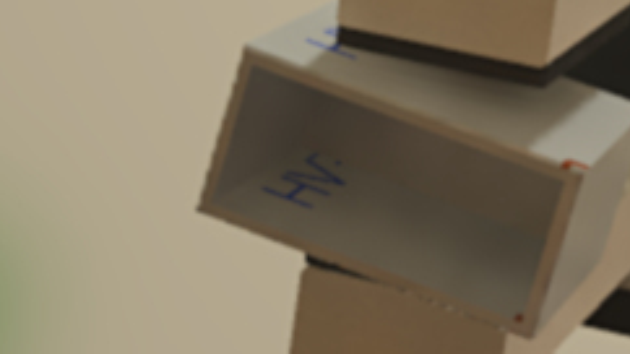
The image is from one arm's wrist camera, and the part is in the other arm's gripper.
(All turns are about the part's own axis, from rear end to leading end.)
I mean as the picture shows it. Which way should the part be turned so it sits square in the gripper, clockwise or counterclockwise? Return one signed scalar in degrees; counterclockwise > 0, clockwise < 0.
9
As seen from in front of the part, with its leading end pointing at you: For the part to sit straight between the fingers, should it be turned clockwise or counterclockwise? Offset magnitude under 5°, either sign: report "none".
counterclockwise
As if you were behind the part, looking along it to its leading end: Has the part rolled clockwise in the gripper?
no
